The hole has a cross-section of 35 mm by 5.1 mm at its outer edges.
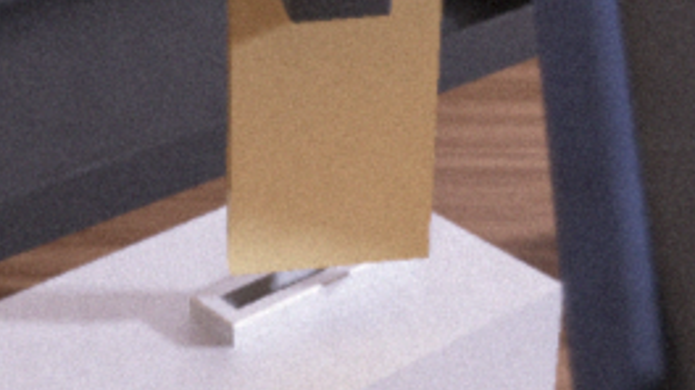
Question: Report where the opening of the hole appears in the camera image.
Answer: x=306, y=267
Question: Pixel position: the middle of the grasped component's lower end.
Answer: x=328, y=262
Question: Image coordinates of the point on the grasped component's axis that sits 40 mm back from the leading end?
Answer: x=333, y=40
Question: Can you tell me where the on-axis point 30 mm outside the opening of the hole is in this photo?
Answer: x=309, y=110
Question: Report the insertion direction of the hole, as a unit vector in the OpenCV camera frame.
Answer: [0.01, 0.92, 0.40]
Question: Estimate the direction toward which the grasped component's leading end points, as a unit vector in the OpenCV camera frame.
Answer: [0.01, 0.93, 0.36]
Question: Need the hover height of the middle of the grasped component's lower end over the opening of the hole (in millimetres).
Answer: 4.7 mm
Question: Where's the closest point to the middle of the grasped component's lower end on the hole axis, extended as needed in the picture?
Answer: x=307, y=243
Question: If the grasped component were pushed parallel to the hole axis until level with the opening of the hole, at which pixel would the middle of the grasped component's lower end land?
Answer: x=327, y=286
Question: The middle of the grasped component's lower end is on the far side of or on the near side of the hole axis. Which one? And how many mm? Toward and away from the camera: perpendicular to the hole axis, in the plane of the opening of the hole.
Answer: near side, 5.7 mm
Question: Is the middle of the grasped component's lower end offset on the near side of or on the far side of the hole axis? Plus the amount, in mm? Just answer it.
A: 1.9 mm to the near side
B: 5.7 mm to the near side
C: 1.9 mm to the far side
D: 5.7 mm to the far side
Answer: B
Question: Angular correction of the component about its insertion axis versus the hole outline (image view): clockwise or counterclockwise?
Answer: counterclockwise
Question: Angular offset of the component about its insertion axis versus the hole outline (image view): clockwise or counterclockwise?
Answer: clockwise
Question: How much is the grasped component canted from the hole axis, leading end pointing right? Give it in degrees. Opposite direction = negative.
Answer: 0
